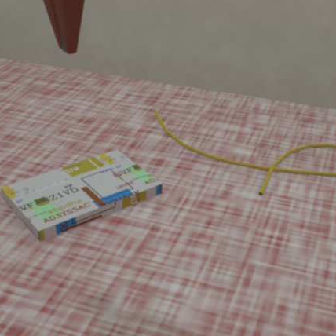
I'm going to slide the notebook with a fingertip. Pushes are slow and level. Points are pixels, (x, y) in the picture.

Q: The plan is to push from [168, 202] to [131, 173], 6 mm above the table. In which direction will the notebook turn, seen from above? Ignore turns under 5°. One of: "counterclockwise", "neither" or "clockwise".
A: counterclockwise
